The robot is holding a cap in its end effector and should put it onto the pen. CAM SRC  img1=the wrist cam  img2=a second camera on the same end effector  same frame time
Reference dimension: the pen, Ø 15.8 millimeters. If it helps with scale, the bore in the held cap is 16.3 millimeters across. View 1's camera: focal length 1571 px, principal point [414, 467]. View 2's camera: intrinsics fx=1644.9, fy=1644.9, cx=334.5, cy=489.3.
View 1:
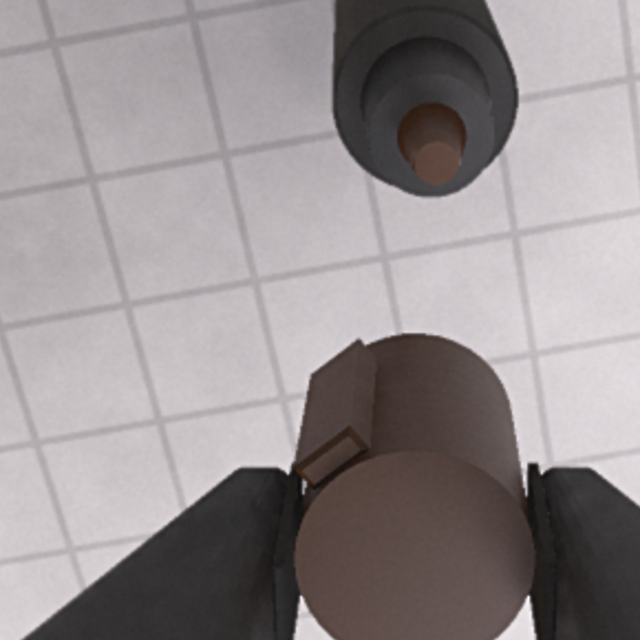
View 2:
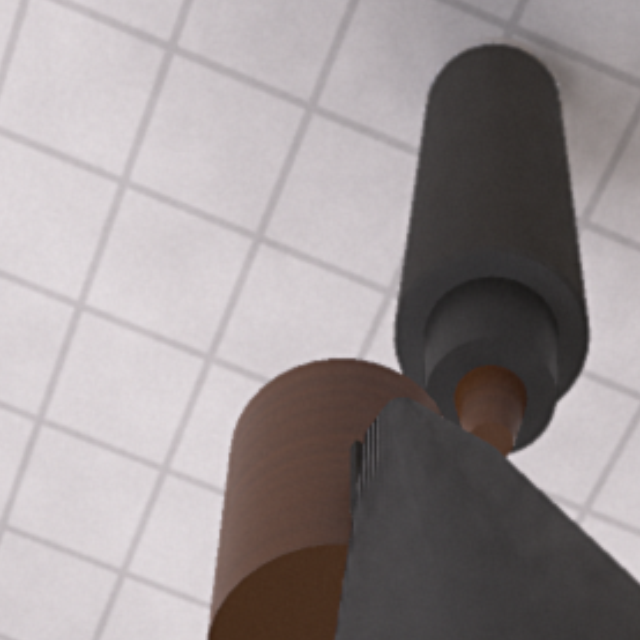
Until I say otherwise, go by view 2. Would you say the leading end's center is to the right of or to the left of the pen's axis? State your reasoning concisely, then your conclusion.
Leading end at [341, 458], pen at [490, 443]
Gap along the axis ≈ 28.5 mm
Pushed straight on, it lands at [365, 328]
Its miss has a component of 134.8 px left
Scale that way ≈ 9.94 px/mm
Offset = 134.8 / 9.94 = 13.6 mm
=> left
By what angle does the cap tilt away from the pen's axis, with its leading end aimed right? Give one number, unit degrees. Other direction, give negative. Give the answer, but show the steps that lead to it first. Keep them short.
Leading end at [341, 458]
10 mm back along its center line: [341, 517]
If it were straight, that would be at [330, 516]
The difference has a component of 11.0 px right
At about 12.68 px/mm, that's 11.0 / 12.68 = 0.9 mm
Its rear end leans asin(0.9 / 10) = 5° that way, so its leading end points left
=> -5
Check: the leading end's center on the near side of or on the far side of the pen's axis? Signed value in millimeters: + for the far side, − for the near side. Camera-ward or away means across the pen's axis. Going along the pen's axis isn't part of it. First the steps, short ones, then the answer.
View 2: leading end at [341, 458], pen at [490, 443]
View 1: leading end at [414, 425], pen at [436, 163]
Let g be the gap along the axis, d the offset away from view 2's camera, and s the offset to the right in view 2
s ≈ -13.6 mm
In view 2 it looks 1.4 mm out along the axis: 0.45 g + 0.89 d + 0.08 s = 1.4
In view 1 it looks -6.6 mm across the axis (right is positive): 0.95 d - 0.32 s = -6.6
Solving: g = 28.3 mm, d = -11.5 mm
=> -11.5
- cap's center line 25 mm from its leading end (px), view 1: [414, 536]
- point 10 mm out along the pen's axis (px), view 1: [441, 191]
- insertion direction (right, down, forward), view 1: [-0.04, -0.45, 0.89]
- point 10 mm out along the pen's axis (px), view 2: [490, 489]
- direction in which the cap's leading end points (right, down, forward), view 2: [0.00, -0.48, 0.88]
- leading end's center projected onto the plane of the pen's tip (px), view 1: [404, 316]
